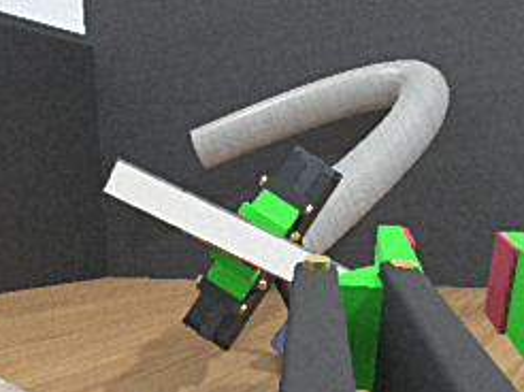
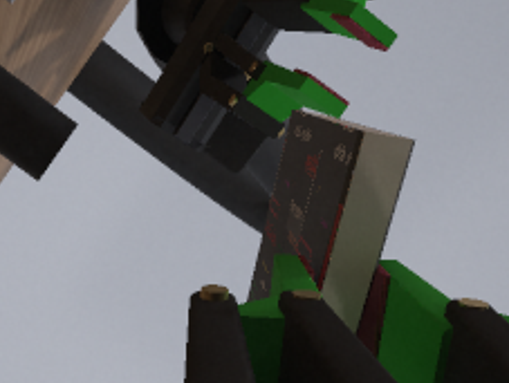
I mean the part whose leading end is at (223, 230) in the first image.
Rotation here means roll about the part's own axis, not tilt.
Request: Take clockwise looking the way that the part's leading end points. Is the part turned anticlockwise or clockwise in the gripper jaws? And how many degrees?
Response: clockwise, 8°
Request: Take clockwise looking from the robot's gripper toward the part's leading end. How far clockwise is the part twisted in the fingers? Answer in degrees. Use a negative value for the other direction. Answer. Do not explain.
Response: 8
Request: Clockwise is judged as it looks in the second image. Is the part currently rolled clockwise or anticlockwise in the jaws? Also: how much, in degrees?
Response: clockwise, 8°
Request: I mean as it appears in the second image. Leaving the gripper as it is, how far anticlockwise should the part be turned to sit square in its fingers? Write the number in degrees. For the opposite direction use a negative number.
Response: 8
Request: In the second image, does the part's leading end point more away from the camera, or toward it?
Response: away
